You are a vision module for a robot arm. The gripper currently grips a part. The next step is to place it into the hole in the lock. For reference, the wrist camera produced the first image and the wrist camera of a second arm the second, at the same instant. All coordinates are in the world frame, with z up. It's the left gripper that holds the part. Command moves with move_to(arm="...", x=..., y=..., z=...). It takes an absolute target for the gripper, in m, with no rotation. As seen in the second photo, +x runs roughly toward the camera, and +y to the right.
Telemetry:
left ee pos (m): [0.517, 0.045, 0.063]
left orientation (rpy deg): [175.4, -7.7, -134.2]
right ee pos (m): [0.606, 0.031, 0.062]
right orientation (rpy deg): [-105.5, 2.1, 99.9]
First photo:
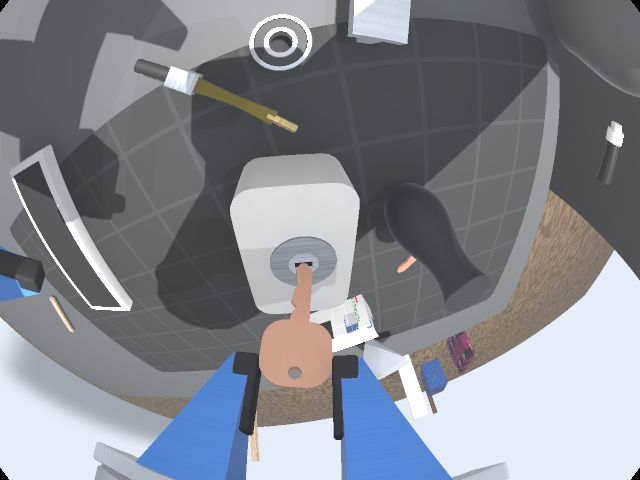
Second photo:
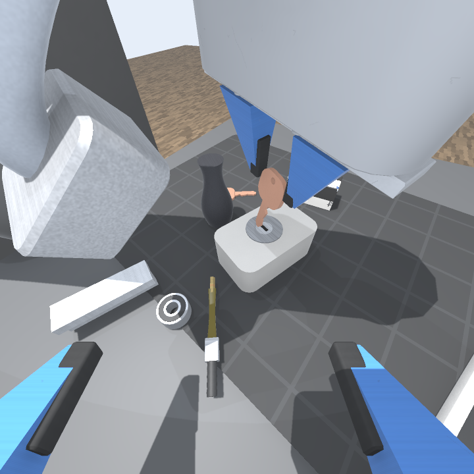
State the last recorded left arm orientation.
[175.4, -7.7, -134.2]
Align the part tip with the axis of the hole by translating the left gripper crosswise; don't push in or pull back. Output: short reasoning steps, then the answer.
Now at [0.517, 0.045, 0.063]
Move by [-0.005, 0.004, 0.000]
x: 0.517 - 0.005 = 0.512
y: 0.045 + 0.004 = 0.049
z: 0.063 + 0.000 = 0.063
Answer: move_to(arm="left", x=0.512, y=0.049, z=0.063)
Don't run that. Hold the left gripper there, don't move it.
move_to(arm="left", x=0.517, y=0.045, z=0.063)
